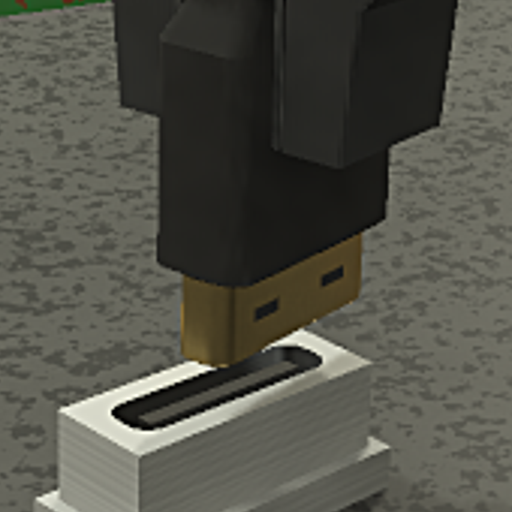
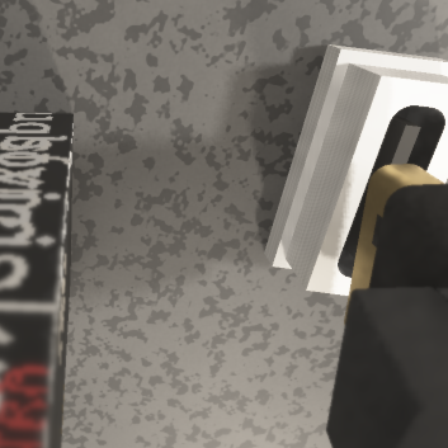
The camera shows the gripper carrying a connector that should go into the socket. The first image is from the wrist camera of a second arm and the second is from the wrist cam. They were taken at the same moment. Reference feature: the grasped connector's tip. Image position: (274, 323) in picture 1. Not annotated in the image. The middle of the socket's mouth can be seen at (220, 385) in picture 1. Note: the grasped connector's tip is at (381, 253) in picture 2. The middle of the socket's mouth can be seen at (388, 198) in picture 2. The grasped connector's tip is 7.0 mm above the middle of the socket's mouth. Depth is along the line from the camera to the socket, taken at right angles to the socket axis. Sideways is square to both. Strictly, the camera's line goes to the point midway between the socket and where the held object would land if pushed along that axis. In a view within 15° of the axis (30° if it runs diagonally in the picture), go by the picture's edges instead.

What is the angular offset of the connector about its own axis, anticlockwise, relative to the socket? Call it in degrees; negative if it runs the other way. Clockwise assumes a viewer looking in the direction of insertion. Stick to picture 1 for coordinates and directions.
10
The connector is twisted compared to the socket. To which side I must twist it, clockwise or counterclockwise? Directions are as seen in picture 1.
Clockwise
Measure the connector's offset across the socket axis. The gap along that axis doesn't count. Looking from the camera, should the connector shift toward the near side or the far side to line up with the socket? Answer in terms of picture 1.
Near side
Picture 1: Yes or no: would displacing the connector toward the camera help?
Yes
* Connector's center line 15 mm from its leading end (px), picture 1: (277, 211)
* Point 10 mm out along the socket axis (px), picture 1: (222, 311)
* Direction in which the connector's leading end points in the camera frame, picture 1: [-0.07, 0.95, 0.29]
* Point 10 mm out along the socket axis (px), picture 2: (419, 223)
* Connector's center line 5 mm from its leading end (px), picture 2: (396, 268)
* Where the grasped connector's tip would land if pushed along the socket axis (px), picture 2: (362, 234)
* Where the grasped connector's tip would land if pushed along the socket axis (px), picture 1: (272, 374)
